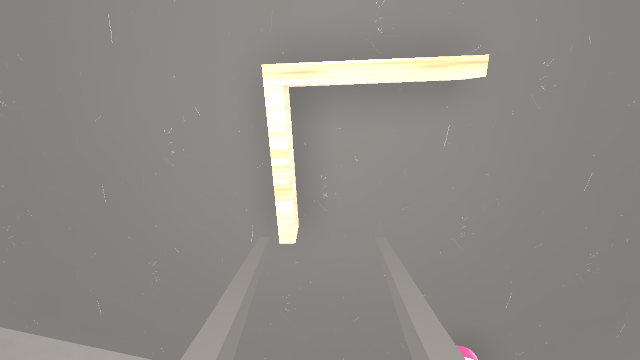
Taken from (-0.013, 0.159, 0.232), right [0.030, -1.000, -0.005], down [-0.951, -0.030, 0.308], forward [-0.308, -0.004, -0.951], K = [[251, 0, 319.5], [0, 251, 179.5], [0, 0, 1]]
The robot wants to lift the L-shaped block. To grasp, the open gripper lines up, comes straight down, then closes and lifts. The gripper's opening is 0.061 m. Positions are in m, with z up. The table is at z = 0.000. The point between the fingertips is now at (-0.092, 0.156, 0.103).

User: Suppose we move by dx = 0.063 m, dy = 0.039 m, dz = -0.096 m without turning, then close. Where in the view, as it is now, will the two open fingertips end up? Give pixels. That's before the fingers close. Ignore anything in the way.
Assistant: (244, 116) and (314, 115)

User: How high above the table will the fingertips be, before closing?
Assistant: 0.007 m

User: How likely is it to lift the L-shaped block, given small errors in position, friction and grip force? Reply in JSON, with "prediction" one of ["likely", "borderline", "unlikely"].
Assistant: {"prediction": "likely"}
